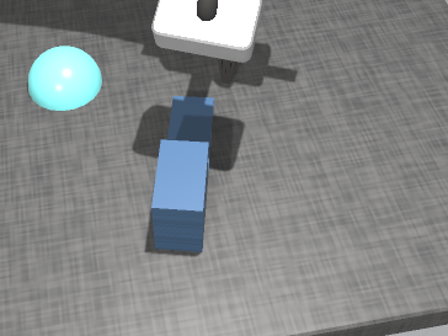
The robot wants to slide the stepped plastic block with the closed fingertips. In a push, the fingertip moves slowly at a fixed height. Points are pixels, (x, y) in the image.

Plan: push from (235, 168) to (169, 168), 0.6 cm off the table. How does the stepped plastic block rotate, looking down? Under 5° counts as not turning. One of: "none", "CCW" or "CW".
CCW
